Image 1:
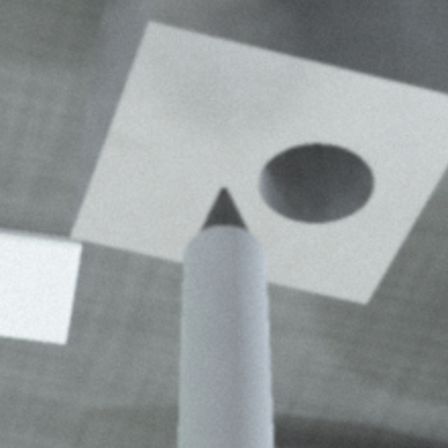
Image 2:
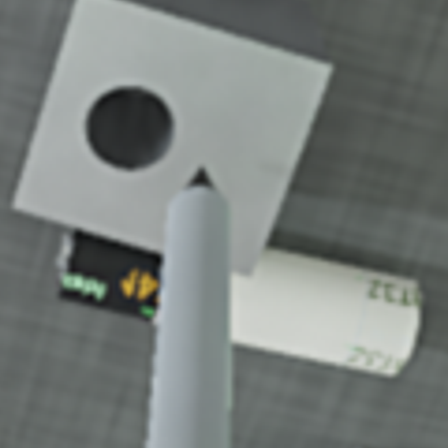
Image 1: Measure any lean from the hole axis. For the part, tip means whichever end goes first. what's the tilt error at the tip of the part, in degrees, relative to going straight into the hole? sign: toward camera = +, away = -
-9°
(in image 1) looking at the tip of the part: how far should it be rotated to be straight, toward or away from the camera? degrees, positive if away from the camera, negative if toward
-9°
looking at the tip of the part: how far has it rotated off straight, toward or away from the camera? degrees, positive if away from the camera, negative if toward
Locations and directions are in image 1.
+9°
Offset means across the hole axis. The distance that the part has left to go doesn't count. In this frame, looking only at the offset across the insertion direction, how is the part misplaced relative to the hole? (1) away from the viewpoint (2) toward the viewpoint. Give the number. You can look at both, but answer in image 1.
2
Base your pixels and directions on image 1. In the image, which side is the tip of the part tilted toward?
Left
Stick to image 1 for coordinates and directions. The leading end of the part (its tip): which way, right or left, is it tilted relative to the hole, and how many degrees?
Left, 2°
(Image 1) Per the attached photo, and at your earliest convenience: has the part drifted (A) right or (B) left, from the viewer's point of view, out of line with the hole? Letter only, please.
B
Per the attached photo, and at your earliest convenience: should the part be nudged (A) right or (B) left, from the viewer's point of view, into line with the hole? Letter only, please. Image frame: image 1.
A
